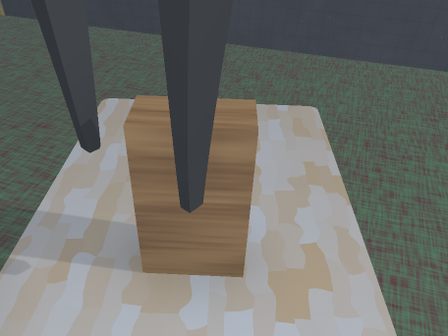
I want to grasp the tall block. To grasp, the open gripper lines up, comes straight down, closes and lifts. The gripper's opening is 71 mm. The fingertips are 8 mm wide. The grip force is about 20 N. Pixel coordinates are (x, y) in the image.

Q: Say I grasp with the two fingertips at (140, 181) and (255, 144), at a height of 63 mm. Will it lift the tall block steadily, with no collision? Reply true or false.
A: false
